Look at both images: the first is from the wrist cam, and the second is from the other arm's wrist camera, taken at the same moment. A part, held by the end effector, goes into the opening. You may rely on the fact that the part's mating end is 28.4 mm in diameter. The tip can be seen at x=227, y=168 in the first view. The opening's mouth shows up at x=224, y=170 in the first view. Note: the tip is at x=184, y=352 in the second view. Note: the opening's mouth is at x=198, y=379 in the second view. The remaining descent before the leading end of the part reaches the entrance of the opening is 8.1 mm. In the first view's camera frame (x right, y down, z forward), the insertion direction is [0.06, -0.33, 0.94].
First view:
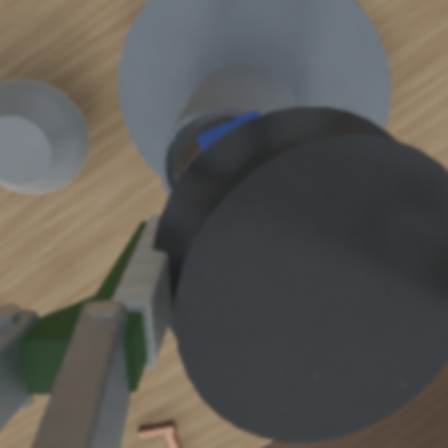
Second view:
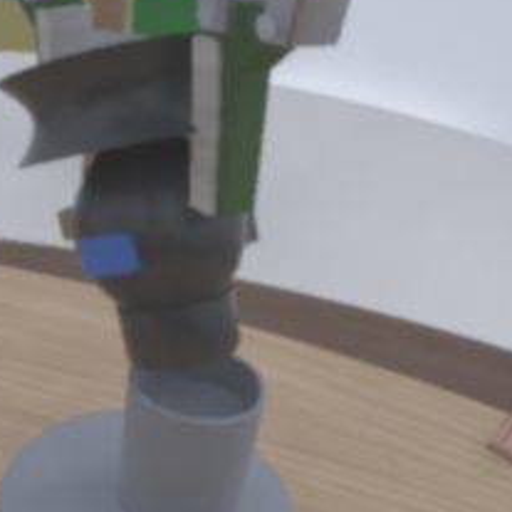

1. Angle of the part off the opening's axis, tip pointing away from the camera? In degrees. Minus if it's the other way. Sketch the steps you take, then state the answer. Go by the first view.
Tip at x=227, y=168
50 mm back along its center line: x=295, y=244
If it were straight, that would be at x=192, y=267
The difference has a component of 43.8 px toward the camera
At about 4.46 px/mm, that's 43.8 / 4.46 = 9.8 mm
Its rear end leans asin(9.8 / 50) = 11° that way, so its tip points away from the camera
Answer: +11
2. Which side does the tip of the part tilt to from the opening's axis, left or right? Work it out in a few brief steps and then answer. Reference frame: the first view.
Tip at x=227, y=168
50 mm back along its center line: x=295, y=244
If it were straight, that would be at x=192, y=267
The difference has a component of 89.2 px right
At about 5.04 px/mm, that's 89.2 / 5.04 = 17.7 mm
Its rear end leans asin(17.7 / 50) = 21° that way, so its tip points left
Answer: Left
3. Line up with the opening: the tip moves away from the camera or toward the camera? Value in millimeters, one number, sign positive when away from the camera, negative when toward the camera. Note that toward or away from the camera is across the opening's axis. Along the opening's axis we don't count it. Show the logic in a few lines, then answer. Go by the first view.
The first view: tip at x=227, y=168, opening at x=224, y=170
The second view: tip at x=184, y=352, opening at x=198, y=379
Let g be the gap along the axis, d the offset away from the first view's camera, and s the offset to the right in the first view
s ≈ 0.5 mm
In the first view it looks -0.8 mm out along the axis: 0.42 g + 0.91 d = -0.8
In the second view it looks 5.9 mm out along the axis: 0.82 g + 0.22 d + 0.52 s = 5.9
Solving: g = 8.1 mm, d = -4.6 mm
Answer: +4.6
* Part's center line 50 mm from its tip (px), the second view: x=142, y=150
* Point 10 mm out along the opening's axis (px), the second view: x=203, y=346
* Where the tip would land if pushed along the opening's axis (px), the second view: x=180, y=379
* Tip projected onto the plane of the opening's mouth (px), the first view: x=232, y=156
